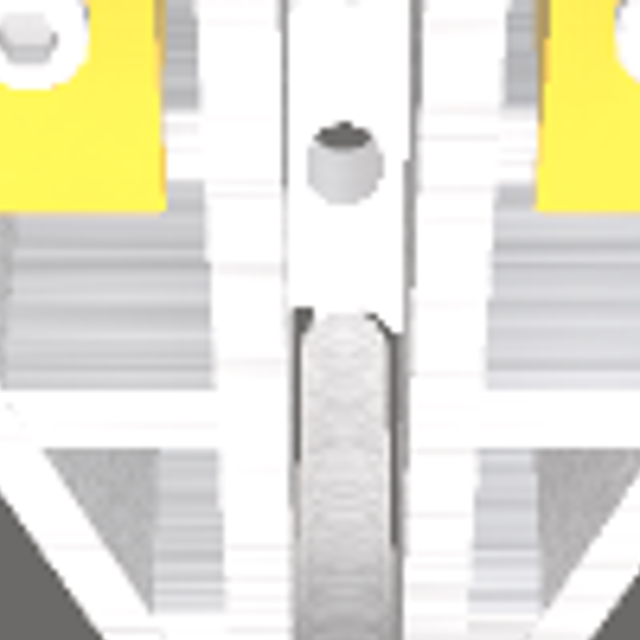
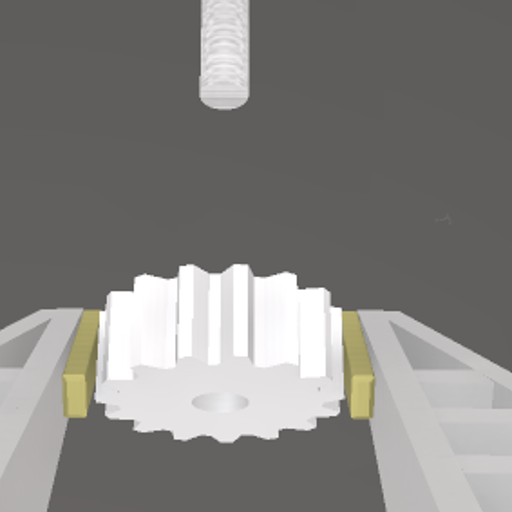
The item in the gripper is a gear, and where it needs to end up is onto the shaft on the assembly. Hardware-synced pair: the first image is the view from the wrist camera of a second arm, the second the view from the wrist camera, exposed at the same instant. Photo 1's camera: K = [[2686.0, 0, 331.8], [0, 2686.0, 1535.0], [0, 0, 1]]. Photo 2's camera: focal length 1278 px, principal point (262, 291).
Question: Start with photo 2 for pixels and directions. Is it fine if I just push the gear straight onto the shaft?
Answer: Yes. It's lined up and straight, so slide it straight on.
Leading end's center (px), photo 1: (343, 165)
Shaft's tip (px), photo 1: (343, 352)
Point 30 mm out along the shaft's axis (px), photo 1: (342, 143)
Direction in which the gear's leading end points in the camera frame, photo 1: [0.00, 0.76, -0.65]
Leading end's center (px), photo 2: (221, 317)
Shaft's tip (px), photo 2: (224, 96)
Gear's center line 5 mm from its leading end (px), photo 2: (220, 363)
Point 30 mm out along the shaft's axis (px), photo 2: (221, 350)
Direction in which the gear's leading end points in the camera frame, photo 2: [0.00, -0.90, 0.43]
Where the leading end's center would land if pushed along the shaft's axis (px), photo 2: (223, 96)
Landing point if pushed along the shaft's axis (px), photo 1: (345, 352)
